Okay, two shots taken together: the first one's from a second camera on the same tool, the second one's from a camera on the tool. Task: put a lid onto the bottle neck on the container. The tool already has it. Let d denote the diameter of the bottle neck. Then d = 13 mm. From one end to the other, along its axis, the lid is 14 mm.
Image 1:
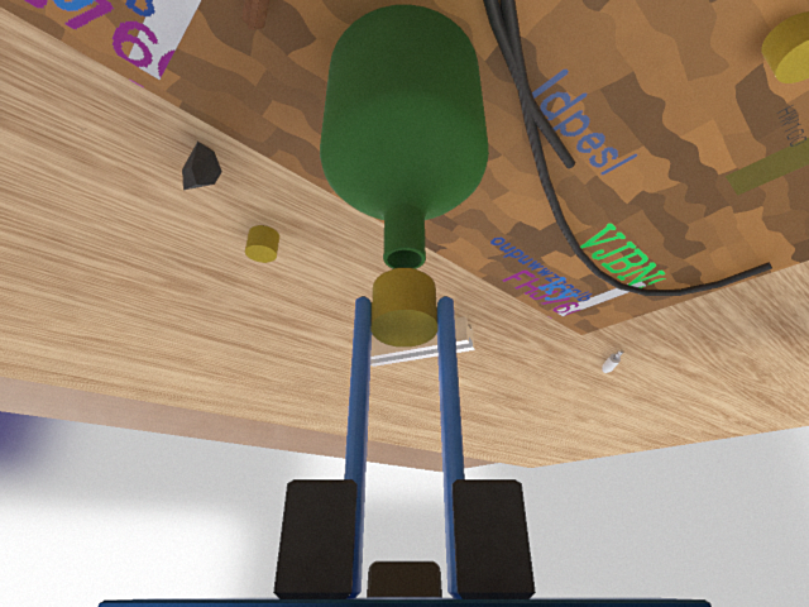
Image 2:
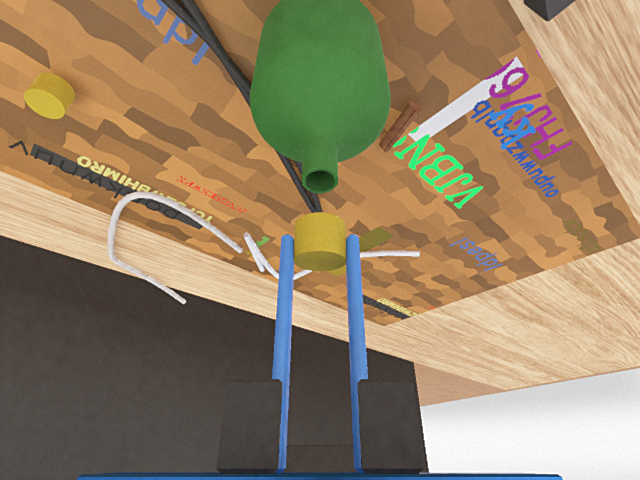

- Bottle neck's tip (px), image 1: (404, 260)
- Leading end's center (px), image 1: (404, 288)
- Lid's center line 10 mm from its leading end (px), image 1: (404, 317)
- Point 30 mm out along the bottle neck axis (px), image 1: (404, 351)
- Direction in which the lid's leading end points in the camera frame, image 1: [-0.01, -0.80, 0.60]
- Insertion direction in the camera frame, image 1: [0.00, -0.88, 0.48]
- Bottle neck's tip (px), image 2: (319, 181)
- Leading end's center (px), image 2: (320, 224)
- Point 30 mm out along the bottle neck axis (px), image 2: (319, 253)
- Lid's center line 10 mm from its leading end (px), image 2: (319, 251)
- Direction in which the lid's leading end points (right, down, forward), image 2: [0.01, -0.90, 0.44]
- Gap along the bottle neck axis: 13.9 mm
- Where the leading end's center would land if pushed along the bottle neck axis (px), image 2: (320, 194)
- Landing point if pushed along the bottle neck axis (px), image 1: (404, 246)

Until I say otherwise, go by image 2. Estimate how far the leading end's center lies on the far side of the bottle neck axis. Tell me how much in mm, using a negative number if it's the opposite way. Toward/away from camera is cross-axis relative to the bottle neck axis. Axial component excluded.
+6.9

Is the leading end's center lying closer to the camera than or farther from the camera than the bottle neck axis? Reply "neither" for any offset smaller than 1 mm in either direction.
Farther

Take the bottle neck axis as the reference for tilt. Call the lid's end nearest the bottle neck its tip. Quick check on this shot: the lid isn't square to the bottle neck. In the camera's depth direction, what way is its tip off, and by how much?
Toward the camera, 8.7°

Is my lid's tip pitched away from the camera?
No.

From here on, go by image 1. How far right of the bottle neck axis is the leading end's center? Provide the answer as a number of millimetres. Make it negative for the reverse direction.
-0.1
